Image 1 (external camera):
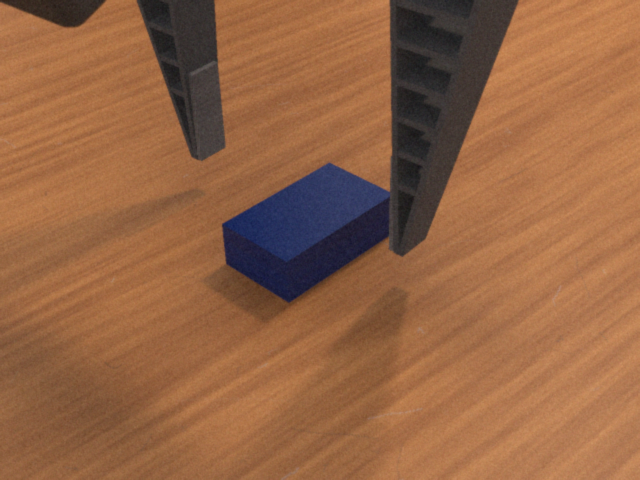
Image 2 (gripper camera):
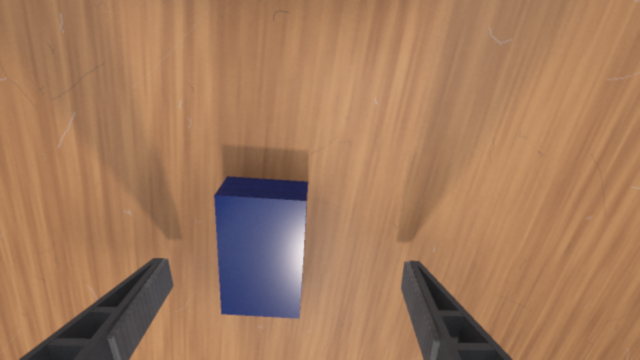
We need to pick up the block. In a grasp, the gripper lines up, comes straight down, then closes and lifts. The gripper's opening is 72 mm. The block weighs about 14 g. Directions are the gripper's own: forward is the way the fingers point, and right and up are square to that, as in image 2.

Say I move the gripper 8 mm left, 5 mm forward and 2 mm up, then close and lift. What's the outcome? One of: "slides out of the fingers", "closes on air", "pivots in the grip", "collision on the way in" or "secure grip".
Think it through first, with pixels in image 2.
Open fingertips: (151, 255) and (374, 257)
Their height above the table: 7 mm
Way in: clear.
The fingers overlap it by 7 mm from their tips.
Width at the pads: 25 mm
Once gripped, the pads press on it head-on.
Weight: about 14 g
Center of mass: (264, 248), 3 mm horizontally from the middle of where it's gripped
The pads can hold that.
Answer: secure grip
